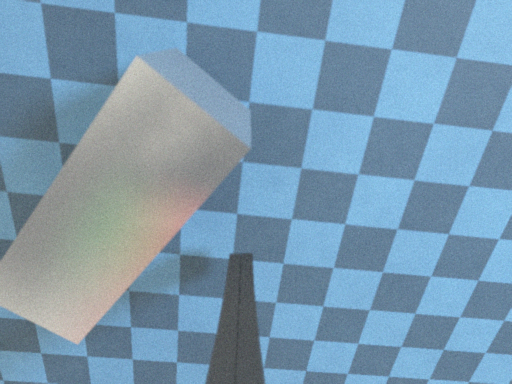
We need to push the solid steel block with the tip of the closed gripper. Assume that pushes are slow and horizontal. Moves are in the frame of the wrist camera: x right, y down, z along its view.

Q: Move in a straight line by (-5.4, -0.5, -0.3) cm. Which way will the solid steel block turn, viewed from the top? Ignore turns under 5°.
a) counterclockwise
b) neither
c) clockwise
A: c
